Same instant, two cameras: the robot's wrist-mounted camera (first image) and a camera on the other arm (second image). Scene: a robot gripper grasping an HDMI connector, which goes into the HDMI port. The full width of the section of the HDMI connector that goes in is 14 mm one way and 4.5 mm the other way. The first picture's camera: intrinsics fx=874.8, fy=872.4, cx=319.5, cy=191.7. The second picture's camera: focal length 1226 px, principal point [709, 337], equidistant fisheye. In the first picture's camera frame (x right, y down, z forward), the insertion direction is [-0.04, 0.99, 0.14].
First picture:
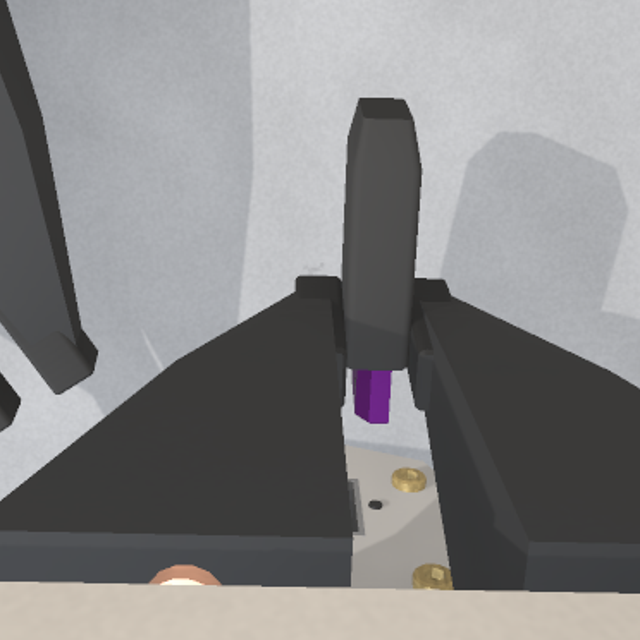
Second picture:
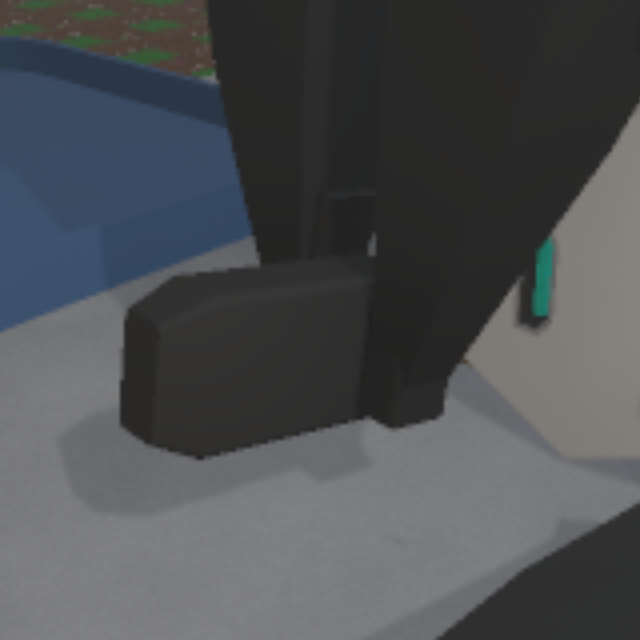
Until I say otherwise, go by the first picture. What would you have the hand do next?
Tilt the HDMI connector's rear end 10° away from the camera, pivoting on its leading end. Move the HDMI connector 4 mm left and 4 mm toward the camera. Then push it straight in.
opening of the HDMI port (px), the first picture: [338, 505]
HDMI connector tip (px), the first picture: [368, 397]
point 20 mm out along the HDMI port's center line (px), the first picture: [345, 370]
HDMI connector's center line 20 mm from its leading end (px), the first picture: [375, 269]
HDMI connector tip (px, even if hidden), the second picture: [431, 323]
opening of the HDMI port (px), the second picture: [536, 276]
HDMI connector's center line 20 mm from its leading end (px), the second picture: [307, 345]
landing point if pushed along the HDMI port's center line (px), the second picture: [512, 291]
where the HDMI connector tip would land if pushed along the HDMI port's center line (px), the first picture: [363, 494]

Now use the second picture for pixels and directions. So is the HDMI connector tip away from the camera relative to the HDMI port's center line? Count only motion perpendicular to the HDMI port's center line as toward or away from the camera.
yes

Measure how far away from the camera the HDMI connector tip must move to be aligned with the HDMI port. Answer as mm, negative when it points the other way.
-5
